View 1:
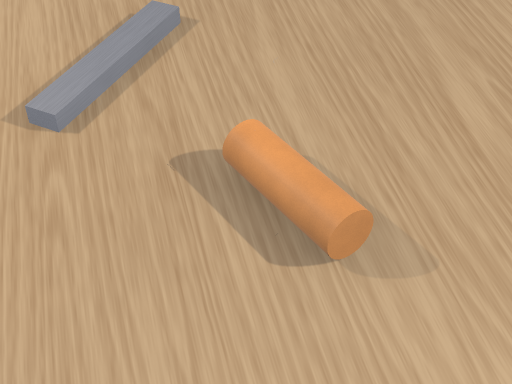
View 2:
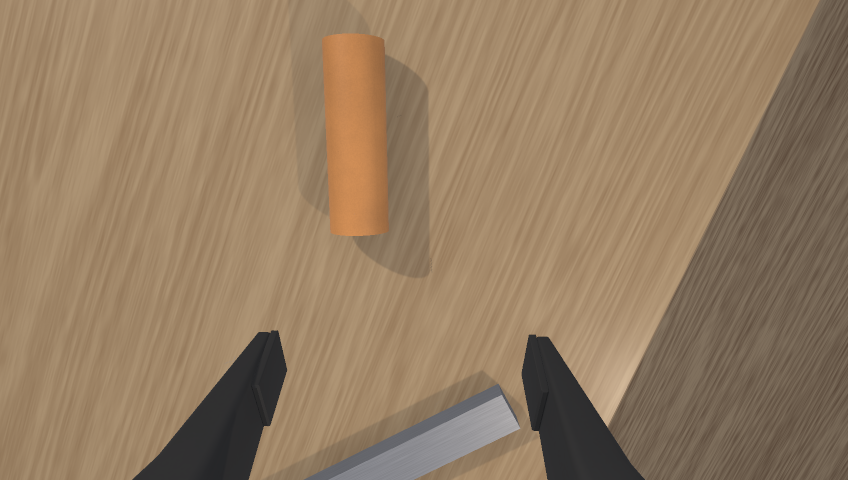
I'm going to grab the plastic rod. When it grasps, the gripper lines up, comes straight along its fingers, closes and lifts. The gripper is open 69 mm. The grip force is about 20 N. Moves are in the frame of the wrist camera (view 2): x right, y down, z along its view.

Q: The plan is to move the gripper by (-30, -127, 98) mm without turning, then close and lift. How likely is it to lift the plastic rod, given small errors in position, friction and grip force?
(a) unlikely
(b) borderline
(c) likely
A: a
